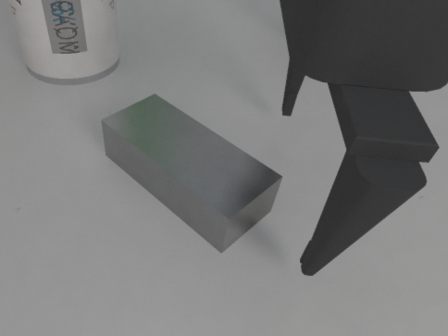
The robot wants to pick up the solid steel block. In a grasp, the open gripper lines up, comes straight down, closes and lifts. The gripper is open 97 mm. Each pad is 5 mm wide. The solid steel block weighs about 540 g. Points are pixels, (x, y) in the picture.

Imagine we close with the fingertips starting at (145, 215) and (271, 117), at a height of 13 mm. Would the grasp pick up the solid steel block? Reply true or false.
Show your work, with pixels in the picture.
Way in: clear.
The fingers overlap it by 11 mm from their tips.
Width at the pads: 35 mm
Once gripped, the pads press on it about 5° from head-on.
Weight: about 540 g
Center of mass: (184, 164), 10 mm horizontally from the middle of where it's gripped
The pads can hold that.
Answer: true
